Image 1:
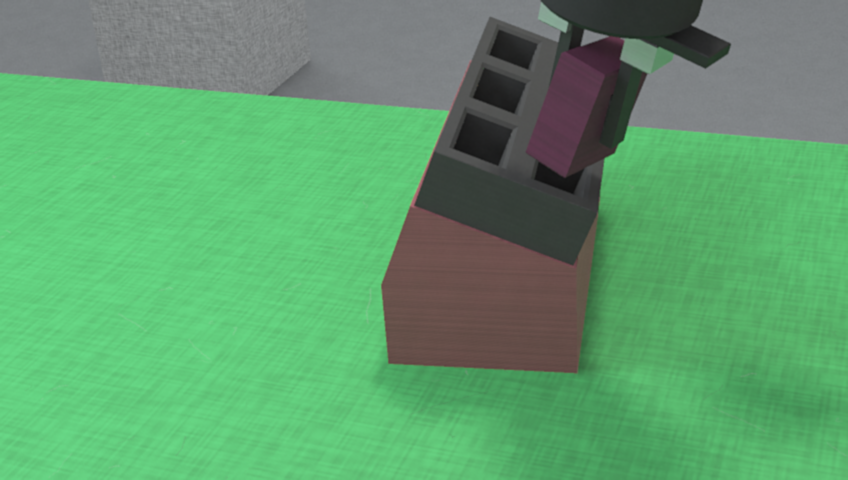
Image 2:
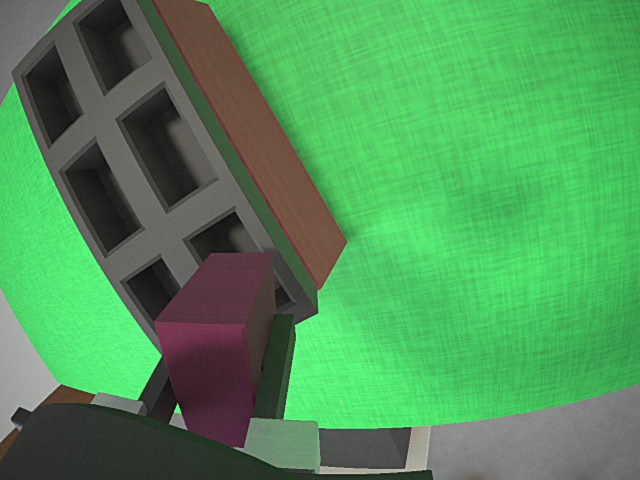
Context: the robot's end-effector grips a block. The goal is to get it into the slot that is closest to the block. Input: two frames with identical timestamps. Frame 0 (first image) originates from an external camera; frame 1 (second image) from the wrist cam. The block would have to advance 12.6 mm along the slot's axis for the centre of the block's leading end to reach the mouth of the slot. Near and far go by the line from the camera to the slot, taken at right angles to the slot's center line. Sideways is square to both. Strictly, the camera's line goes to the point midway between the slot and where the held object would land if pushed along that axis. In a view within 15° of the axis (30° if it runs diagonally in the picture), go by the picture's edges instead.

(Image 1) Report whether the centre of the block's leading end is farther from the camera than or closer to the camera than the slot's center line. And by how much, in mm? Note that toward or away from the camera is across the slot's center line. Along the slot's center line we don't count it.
11.1 mm closer
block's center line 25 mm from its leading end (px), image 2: x=234, y=337
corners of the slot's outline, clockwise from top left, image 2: x=187, y=240, x=234, y=211, x=291, y=302, x=244, y=326
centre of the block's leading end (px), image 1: x=570, y=154
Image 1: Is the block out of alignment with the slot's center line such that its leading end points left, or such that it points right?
right
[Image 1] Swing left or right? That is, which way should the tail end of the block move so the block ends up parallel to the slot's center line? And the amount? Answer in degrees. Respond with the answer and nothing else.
2° right
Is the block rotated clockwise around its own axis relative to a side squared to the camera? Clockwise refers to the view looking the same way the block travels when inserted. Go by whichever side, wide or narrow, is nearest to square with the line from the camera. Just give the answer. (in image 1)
yes
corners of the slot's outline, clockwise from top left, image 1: x=544, y=138, x=590, y=155, x=584, y=196, x=535, y=178
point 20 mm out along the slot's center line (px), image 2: x=229, y=289
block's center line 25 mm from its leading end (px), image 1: x=587, y=110
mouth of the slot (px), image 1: x=563, y=166
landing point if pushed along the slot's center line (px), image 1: x=561, y=175
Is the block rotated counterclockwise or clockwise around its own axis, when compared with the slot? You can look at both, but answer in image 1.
clockwise
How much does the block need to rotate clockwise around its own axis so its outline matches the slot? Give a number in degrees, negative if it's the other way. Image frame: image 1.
-28
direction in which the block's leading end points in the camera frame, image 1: [-0.26, 0.80, 0.54]
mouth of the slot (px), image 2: x=239, y=272
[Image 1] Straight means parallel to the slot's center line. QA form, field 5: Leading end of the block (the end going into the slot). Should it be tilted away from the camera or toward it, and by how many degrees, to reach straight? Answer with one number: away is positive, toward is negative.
-2°
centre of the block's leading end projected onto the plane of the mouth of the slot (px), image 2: x=251, y=293
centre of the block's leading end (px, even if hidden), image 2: x=247, y=304
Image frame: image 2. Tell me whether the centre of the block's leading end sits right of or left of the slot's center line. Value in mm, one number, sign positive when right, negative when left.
9.2
